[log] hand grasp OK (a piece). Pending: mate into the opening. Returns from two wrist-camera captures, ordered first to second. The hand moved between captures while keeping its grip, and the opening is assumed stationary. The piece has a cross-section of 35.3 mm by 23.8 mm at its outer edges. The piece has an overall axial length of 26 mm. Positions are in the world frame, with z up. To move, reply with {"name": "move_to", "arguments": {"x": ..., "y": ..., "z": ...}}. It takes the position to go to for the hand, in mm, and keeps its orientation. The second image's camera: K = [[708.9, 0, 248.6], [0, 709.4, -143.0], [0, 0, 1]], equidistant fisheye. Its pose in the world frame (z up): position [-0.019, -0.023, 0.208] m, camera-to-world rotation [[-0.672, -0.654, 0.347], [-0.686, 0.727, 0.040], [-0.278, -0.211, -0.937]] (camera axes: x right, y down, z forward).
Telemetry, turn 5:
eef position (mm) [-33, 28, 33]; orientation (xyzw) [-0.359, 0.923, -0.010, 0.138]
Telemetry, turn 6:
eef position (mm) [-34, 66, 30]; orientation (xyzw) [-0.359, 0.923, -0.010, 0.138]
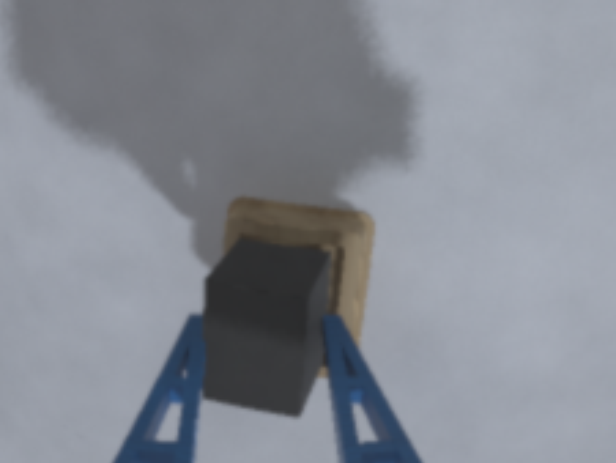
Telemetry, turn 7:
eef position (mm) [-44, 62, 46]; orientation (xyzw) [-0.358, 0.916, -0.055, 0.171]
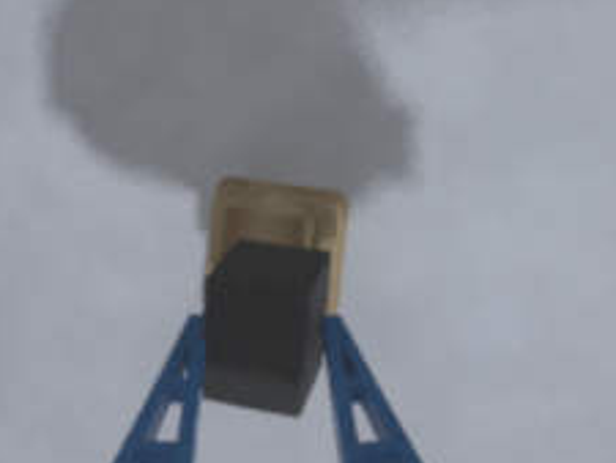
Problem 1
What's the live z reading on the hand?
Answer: 46 mm
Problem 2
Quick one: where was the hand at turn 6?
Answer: [-34, 66, 30]
